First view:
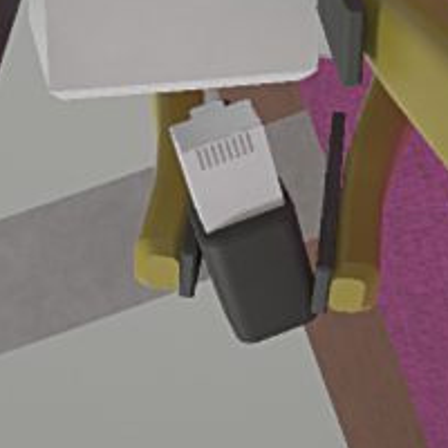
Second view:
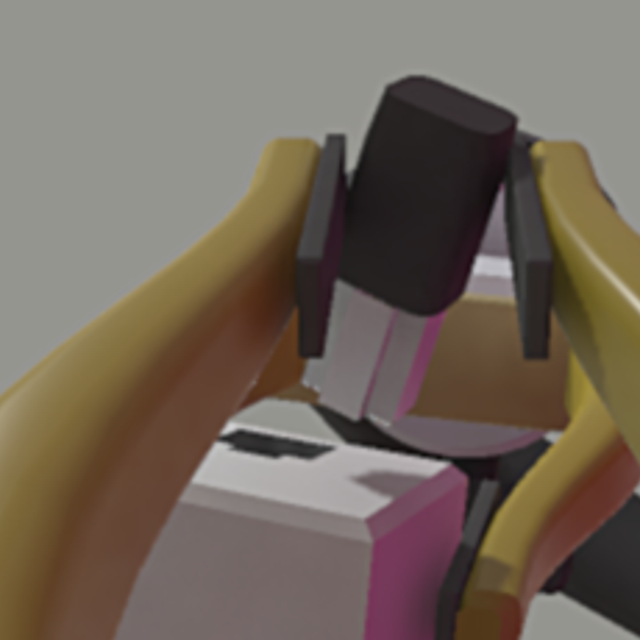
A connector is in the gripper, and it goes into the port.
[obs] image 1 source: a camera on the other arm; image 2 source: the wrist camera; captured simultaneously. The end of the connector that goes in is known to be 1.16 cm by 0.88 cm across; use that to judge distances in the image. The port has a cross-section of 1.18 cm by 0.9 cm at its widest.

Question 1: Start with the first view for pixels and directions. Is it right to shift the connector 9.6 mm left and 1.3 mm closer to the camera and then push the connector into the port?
Not yet. Tilt the connector's back end 14° left and 15° closer to the camera, pivoting on its leading end. Then make that move, and slide it straight in.
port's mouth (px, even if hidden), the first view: (141, 77)
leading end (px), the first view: (214, 124)
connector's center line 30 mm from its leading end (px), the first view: (262, 278)
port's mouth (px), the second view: (274, 444)
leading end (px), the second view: (357, 395)
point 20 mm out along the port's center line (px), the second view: (288, 277)
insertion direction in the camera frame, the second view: [-0.09, 0.99, 0.06]
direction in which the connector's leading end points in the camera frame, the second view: [-0.28, 0.90, 0.34]
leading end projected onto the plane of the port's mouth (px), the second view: (351, 458)
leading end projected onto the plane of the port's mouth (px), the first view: (214, 72)

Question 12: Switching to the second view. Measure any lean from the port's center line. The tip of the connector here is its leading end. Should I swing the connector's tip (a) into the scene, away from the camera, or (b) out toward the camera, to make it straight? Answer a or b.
b
